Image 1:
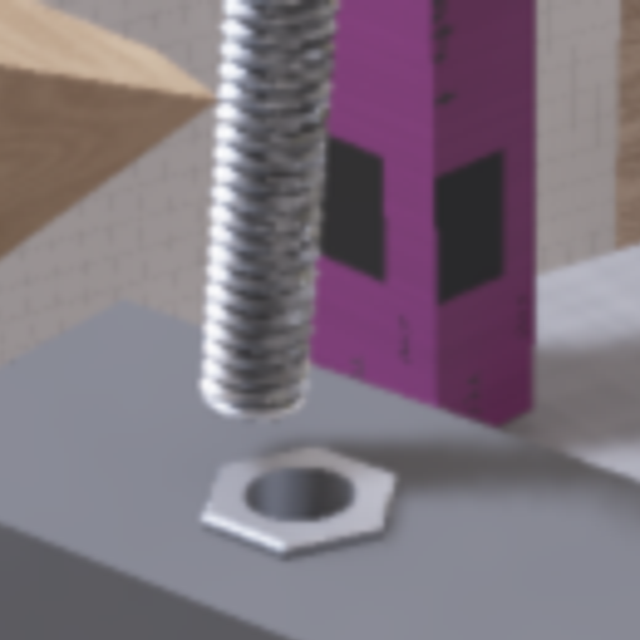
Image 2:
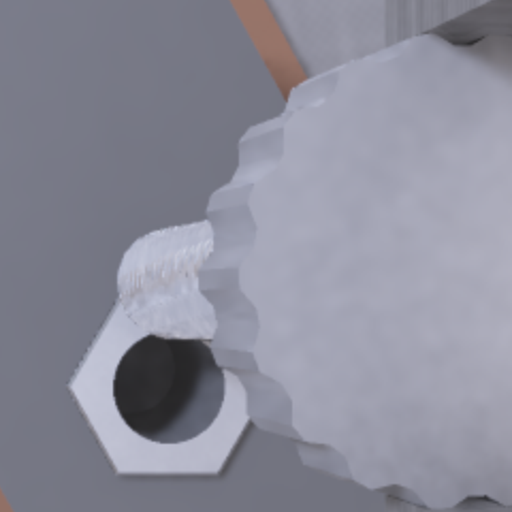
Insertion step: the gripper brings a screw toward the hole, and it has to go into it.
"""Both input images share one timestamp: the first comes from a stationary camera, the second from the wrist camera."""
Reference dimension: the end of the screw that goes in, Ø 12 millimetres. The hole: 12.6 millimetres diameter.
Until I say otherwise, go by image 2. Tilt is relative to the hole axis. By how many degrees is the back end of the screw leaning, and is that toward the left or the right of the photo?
7°, toward the right.

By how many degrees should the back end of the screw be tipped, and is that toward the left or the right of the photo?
7°, toward the left.

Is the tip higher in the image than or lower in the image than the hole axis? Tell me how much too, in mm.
higher, 11.6 mm

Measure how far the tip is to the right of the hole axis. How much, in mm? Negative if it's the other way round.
-0.8

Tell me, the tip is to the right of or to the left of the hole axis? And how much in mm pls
left, 0.8 mm
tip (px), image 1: [253, 400]
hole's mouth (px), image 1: [300, 494]
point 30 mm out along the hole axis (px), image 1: [289, 238]
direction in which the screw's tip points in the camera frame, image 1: [-0.11, 0.79, 0.60]
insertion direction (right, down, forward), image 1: [0.00, 0.77, 0.64]
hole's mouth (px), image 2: [169, 387]
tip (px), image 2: [168, 283]
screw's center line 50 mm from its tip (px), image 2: [325, 276]
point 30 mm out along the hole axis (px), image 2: [207, 405]
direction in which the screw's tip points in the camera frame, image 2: [-0.20, 0.00, 0.98]
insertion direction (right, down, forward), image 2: [-0.08, 0.00, 1.00]
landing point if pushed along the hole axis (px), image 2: [162, 283]
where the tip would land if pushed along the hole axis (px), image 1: [255, 449]

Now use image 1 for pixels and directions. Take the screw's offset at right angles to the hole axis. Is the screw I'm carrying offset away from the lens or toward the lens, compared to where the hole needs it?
It's offset away from the lens.

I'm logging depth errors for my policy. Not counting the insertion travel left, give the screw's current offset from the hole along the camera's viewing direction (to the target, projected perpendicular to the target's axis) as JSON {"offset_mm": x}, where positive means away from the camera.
{"offset_mm": 10.6}
